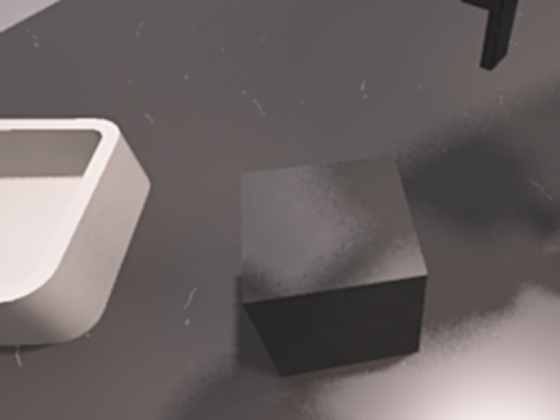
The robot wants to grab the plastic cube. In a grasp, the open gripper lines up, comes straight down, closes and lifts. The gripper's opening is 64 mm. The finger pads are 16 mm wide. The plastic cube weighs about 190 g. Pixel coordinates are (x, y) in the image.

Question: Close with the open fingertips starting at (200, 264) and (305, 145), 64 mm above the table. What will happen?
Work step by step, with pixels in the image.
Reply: Way in: clear.
Between the pads: nothing. They close 4 mm short of it.
Answer: The fingers miss it, and close on air.
